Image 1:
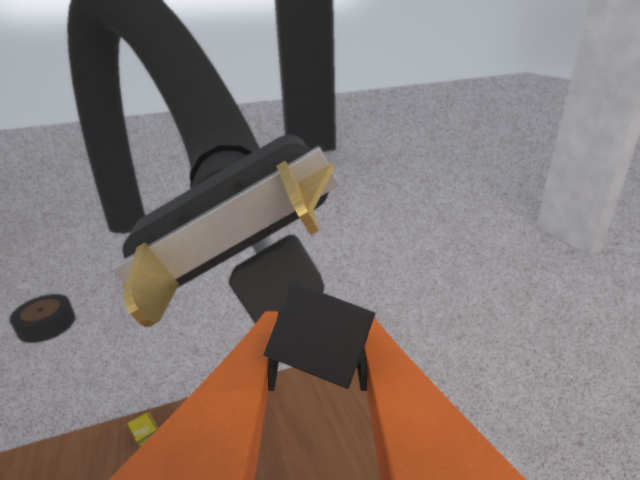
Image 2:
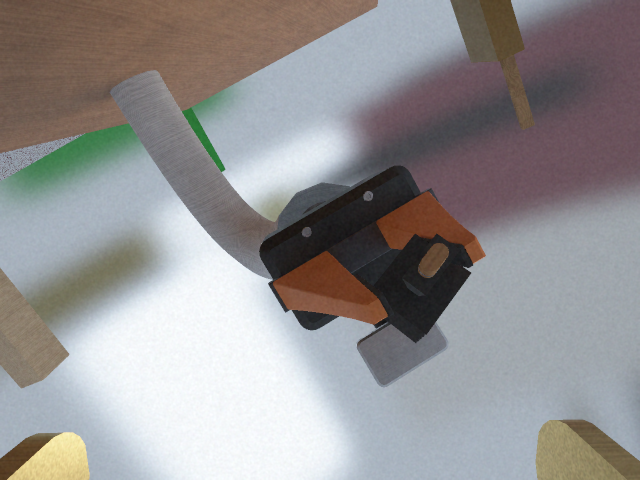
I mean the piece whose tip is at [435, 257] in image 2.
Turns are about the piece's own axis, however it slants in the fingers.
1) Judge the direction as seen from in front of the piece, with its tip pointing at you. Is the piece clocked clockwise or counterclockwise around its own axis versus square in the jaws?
counterclockwise
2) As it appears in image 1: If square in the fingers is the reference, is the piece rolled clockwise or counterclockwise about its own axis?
clockwise
